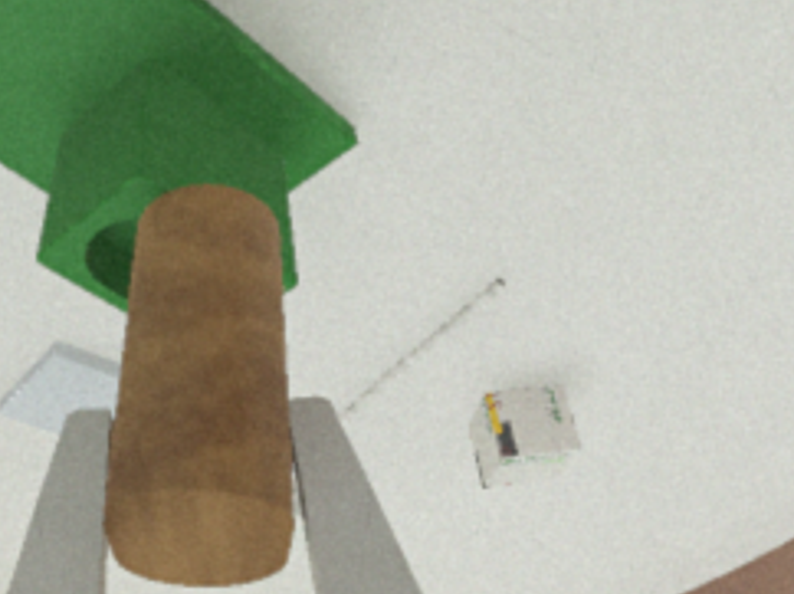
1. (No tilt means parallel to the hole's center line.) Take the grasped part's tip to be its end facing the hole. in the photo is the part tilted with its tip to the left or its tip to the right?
right

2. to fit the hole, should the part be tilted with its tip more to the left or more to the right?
left

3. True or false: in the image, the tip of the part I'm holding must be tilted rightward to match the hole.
False

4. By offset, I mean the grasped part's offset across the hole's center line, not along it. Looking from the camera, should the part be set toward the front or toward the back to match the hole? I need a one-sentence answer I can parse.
It should be set toward the back.

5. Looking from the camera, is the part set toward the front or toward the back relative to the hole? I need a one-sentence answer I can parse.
It is set toward the front.

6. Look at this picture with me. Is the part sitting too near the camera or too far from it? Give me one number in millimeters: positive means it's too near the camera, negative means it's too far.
+18.0 mm

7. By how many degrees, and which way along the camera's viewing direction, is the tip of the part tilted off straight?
2° away from the camera

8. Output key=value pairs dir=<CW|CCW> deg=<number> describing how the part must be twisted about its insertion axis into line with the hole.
dir=CCW deg=45

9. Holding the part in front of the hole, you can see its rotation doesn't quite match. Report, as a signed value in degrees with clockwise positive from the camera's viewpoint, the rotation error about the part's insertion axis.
+45 degrees

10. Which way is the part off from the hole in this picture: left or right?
right
